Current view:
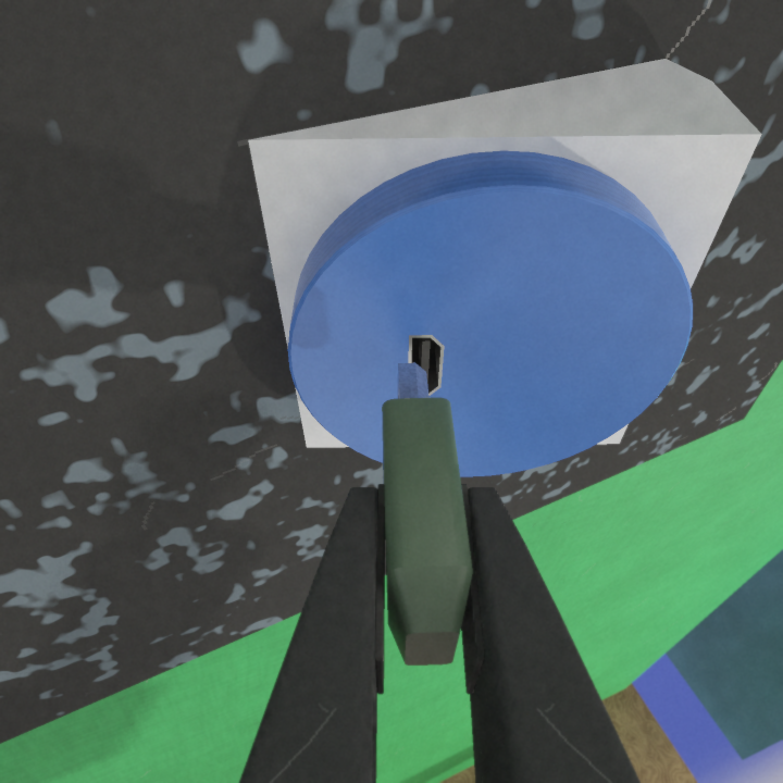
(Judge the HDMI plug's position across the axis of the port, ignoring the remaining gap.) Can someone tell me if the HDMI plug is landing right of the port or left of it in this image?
It's landing left of it.

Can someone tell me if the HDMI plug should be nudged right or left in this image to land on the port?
It should be nudged right.

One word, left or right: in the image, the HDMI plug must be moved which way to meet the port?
right

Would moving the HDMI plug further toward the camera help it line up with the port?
No

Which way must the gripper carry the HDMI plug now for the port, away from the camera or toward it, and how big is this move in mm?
Away from the camera, 3.2 mm.
